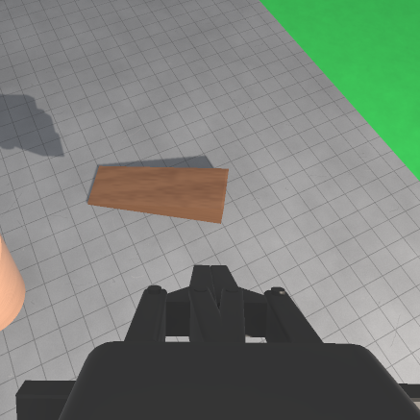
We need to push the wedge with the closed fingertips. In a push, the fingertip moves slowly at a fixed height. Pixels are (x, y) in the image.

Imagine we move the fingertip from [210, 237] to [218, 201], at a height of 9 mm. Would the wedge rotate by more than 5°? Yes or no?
Yes

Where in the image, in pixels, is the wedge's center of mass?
[175, 192]

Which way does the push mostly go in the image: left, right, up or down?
up
